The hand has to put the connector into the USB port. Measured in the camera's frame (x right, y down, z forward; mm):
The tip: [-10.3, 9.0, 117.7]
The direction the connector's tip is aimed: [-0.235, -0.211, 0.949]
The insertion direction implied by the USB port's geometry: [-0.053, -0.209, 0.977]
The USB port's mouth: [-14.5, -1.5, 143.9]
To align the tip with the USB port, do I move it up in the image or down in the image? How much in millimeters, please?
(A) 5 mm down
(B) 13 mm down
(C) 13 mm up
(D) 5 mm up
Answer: D

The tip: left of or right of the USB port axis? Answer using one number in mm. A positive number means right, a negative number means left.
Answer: 3

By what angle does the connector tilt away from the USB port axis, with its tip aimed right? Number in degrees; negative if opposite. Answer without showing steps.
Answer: -11

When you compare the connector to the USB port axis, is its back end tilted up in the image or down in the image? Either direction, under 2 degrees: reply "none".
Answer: none
